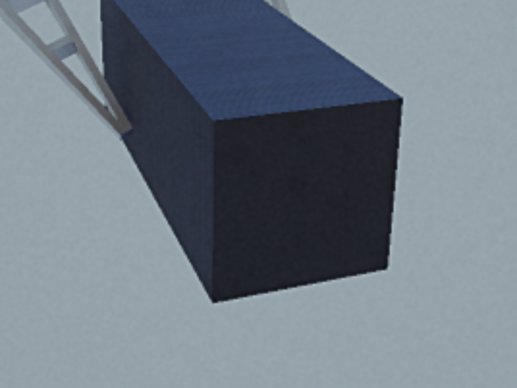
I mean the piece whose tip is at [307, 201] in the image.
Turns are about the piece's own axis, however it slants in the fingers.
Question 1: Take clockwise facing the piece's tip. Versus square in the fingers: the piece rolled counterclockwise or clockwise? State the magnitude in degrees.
Clockwise, 21°

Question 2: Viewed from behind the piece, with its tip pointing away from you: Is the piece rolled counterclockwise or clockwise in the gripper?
Counterclockwise
